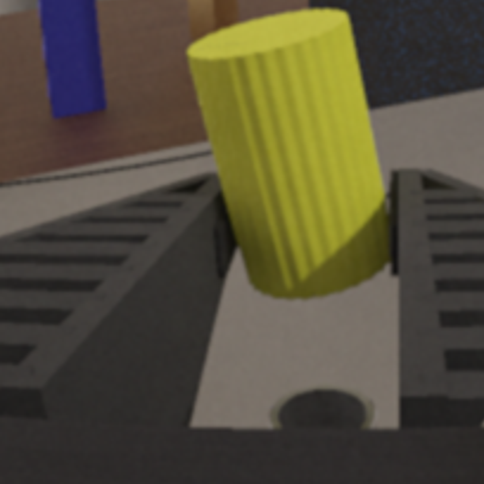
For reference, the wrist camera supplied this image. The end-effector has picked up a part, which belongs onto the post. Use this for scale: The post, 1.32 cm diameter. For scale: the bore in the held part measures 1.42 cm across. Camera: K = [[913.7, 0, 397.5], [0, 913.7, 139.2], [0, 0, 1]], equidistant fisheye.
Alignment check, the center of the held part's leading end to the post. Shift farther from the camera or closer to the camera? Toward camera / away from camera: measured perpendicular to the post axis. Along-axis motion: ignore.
Closer

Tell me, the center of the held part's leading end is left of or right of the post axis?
Right

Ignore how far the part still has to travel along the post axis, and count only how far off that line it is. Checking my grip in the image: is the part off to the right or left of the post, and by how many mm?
Right, 1 mm
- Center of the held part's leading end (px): [321, 261]
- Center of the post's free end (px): [322, 414]
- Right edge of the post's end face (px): [376, 410]
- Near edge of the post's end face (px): [324, 447]
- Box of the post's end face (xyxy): [267, 383, 376, 447]
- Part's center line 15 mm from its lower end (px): [294, 152]
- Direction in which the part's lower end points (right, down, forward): [0.18, 0.92, 0.34]
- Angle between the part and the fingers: 88°
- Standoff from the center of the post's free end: 14 mm
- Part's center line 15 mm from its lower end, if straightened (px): [315, 149]
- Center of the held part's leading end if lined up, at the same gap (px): [315, 315]
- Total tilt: 10°
